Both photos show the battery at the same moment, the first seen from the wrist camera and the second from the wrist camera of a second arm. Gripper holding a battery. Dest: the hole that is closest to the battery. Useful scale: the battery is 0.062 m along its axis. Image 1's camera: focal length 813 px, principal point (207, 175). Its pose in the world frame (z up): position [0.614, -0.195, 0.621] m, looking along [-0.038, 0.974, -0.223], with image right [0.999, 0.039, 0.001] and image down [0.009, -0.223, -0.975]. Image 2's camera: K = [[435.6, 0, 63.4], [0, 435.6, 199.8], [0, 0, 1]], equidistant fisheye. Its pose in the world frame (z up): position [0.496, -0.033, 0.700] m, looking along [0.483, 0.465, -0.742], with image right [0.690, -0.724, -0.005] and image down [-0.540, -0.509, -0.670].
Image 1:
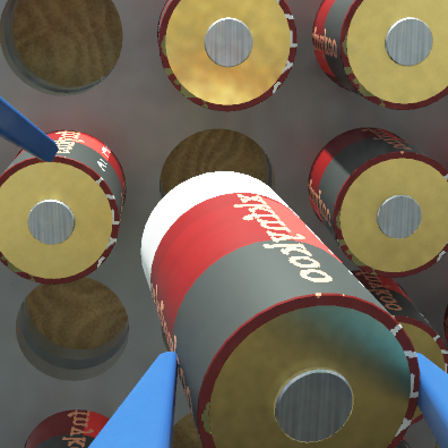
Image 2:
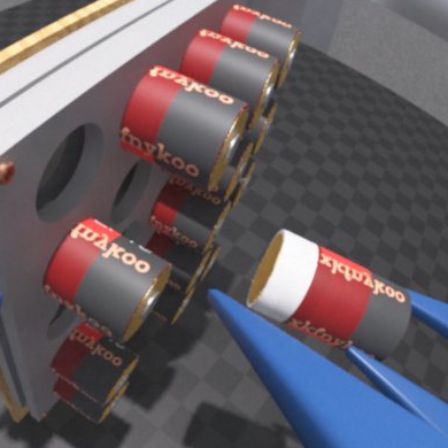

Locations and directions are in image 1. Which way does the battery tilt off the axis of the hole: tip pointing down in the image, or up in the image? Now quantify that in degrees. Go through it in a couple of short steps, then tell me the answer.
Tip at (218, 246)
50 mm back along its center line: (289, 363)
If it were straight, that would be at (241, 348)
The difference has a component of 18.7 px down in the image
At about 6.1 px/mm, that's 18.7 / 6.1 = 3.1 mm
Its tail end leans asin(3.1 / 50) = 4° that way, so its tip points up in the image
So: Up, 4°
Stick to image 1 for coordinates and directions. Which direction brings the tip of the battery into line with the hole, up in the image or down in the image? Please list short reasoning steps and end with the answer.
Tip at (218, 246), hole at (217, 186)
Gap along the axis ≈ 64.9 mm
Pushed straight in, it lands at (202, 177)
Its miss has a component of 9.3 px up in the image
Scale that way ≈ 3.37 px/mm
Offset = 9.3 / 3.37 = 2.8 mm
So: Down
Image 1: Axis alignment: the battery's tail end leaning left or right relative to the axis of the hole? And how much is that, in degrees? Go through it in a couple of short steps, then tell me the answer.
Tip at (218, 246)
50 mm back along its center line: (289, 363)
If it were straight, that would be at (241, 348)
The difference has a component of 48.3 px right
At about 6.54 px/mm, that's 48.3 / 6.54 = 7.4 mm
Its tail end leans asin(7.4 / 50) = 9° that way, so its tip points left
So: Right, 9°
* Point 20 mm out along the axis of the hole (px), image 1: (222, 203)
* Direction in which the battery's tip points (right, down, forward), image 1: [-0.20, -0.28, 0.94]
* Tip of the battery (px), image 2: (265, 267)
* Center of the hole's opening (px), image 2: (132, 190)
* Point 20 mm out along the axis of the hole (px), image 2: (172, 212)
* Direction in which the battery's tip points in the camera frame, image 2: [-0.87, -0.40, 0.29]
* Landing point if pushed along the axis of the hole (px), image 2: (127, 192)
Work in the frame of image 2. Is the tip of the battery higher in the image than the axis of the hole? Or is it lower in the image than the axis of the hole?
Lower
